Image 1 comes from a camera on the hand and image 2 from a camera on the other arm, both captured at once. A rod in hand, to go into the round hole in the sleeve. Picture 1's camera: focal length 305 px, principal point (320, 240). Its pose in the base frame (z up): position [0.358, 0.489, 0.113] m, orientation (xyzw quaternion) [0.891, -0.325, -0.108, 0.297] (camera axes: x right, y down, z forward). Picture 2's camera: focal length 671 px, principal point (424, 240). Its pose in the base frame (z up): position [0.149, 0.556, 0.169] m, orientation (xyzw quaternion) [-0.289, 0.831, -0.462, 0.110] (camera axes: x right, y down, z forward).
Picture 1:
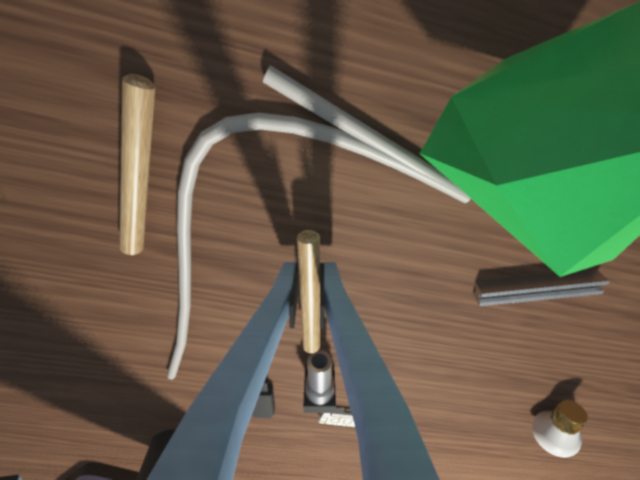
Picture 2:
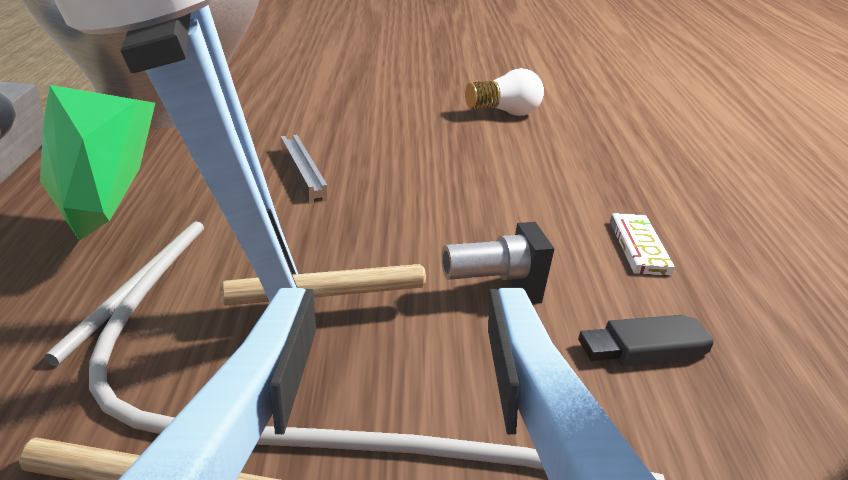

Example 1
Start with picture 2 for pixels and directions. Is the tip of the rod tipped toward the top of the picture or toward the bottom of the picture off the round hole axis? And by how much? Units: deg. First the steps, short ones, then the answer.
Tip at (423, 275)
50 mm back along its center line: (292, 287)
If it were straight, that would be at (292, 286)
The difference has a component of 0.4 px toward the bottom of the picture
At about 2.73 px/mm, that's 0.4 / 2.73 = 0.1 mm
Its back end leans asin(0.1 / 50) = 0° that way
So: 0°

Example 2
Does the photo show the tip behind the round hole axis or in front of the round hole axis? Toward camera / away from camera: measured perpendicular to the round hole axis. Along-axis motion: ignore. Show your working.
Picture 2: tip at (423, 275), round hole at (446, 262)
Picture 1: tip at (311, 346), round hole at (319, 361)
Let g be the gap along the axis, d the offset away from picture 2's camera, and s the offset downward in picture 2
s ≈ 4.4 mm
In picture 2 it looks 9.1 mm out along the axis: 0.96 g + 0.28 d = 9.1
In picture 1 it looks -4.4 mm across the axis (right is positive): 0.8 d - 0.6 s = -4.4
Solving: g = 10.1 mm, d = -2.2 mm
So: in front

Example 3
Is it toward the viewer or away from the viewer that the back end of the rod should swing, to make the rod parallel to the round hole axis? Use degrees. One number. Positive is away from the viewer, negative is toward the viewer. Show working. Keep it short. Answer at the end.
If it were straight, the rod would be seen about 76° from end-on
It's seen about 76° from end-on
Its back end leans 76 - 76 = 0°
So: 0

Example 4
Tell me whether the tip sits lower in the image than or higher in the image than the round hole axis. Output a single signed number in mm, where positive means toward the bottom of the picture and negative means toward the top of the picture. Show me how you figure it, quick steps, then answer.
Tip at (423, 275), round hole at (446, 262)
Gap along the axis ≈ 10.1 mm
Pushed straight in, it lands at (448, 273)
Its miss has a component of 11.3 px toward the bottom of the picture
Scale that way ≈ 2.56 px/mm
Offset = 11.3 / 2.56 = 4.4 mm
So: 4.4
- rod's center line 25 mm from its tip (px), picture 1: (310, 317)
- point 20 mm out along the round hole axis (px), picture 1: (319, 339)
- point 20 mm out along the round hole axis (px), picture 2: (396, 266)
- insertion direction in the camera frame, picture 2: [0.97, -0.07, 0.25]
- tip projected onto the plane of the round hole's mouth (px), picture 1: (311, 357)

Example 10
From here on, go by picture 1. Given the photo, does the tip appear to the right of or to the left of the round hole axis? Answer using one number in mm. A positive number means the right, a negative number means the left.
-4.4
